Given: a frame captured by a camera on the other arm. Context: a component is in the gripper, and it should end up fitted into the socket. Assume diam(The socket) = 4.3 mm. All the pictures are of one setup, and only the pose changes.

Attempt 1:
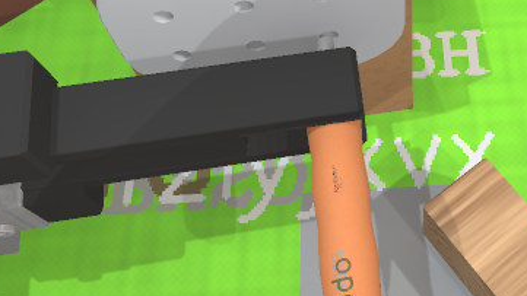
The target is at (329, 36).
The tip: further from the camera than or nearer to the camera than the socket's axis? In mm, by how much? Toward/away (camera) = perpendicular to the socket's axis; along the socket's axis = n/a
1 mm further
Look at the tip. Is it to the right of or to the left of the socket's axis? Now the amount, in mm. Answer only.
1 mm left
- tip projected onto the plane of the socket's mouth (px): (324, 39)

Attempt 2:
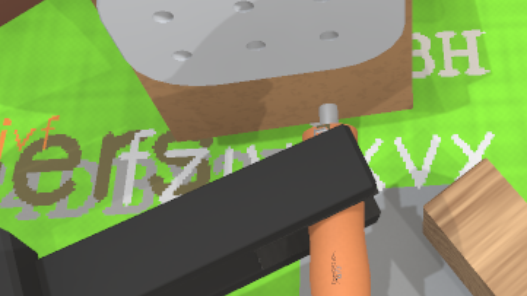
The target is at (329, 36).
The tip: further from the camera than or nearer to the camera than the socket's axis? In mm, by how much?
0 mm
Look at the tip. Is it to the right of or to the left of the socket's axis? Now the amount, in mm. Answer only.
2 mm left
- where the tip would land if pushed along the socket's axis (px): (320, 37)

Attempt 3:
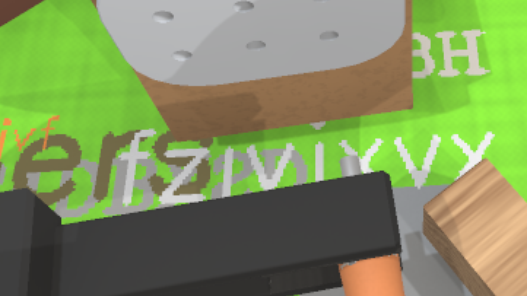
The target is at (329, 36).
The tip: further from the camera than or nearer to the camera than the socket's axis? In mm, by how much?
1 mm nearer
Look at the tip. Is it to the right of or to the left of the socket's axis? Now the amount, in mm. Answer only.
1 mm right
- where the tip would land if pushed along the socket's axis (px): (334, 32)

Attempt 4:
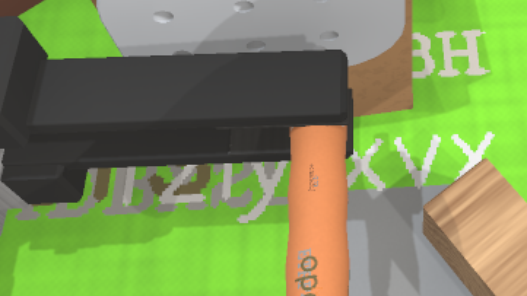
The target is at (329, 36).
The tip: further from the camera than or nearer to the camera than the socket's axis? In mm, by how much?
0 mm
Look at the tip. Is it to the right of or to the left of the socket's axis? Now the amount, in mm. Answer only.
3 mm left
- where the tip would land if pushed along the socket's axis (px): (317, 37)

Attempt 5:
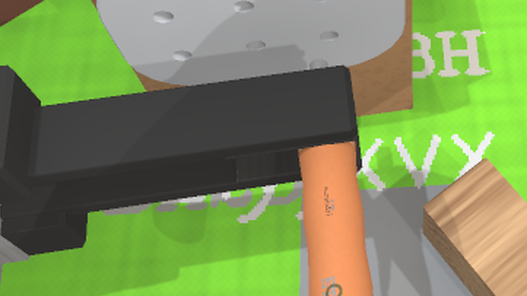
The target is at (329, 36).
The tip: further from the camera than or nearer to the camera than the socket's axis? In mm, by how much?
1 mm nearer
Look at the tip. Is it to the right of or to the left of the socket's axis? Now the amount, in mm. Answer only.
3 mm left
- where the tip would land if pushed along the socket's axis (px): (315, 34)

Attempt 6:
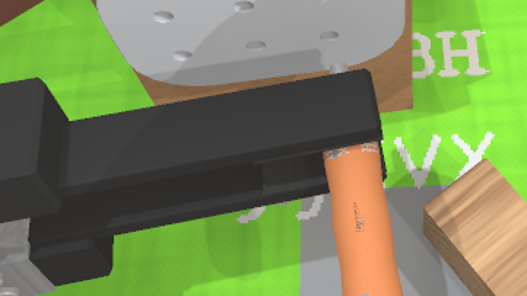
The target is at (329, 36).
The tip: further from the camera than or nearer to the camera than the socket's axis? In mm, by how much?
1 mm nearer
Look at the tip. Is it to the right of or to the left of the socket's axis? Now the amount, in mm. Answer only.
1 mm right
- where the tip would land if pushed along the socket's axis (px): (334, 33)

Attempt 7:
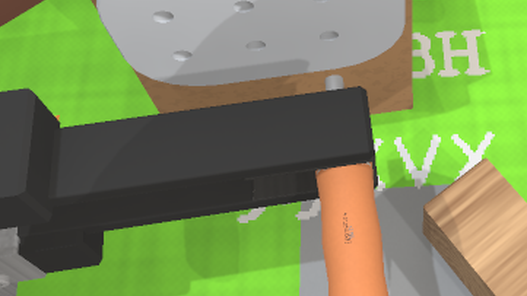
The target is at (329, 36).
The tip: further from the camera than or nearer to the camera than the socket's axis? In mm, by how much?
0 mm
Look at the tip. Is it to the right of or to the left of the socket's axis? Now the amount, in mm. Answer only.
0 mm
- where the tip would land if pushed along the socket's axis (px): (329, 36)

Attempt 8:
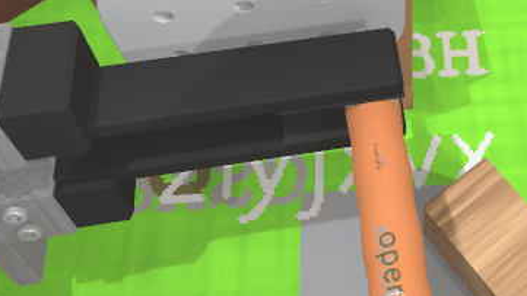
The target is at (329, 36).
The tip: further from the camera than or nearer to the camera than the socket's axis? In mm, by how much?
1 mm nearer
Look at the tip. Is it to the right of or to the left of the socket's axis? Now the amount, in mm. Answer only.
7 mm right
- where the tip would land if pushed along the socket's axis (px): (361, 30)
